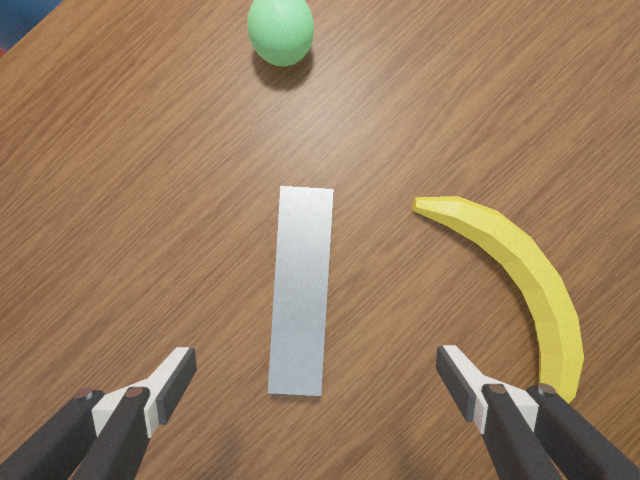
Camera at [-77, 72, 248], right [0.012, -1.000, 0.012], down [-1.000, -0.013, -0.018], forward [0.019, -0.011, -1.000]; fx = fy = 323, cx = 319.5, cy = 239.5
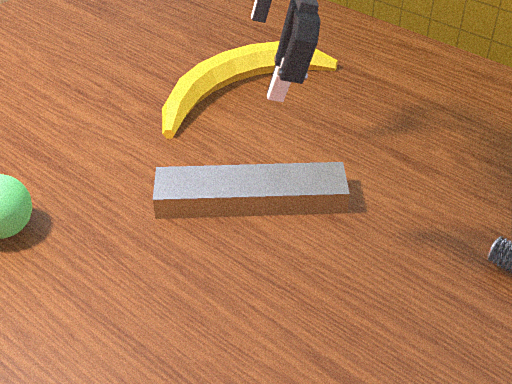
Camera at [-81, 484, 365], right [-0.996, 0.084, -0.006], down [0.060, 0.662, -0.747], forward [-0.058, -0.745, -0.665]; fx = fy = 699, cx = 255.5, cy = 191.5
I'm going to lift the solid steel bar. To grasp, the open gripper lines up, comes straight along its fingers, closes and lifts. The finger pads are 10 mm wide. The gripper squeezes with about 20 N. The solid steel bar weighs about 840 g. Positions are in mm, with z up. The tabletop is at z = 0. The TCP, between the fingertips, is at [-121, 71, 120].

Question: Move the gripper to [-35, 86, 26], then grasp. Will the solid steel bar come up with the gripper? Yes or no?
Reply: No

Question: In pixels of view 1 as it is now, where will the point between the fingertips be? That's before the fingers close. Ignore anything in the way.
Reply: [297, 185]

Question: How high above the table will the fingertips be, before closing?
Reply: 26 mm
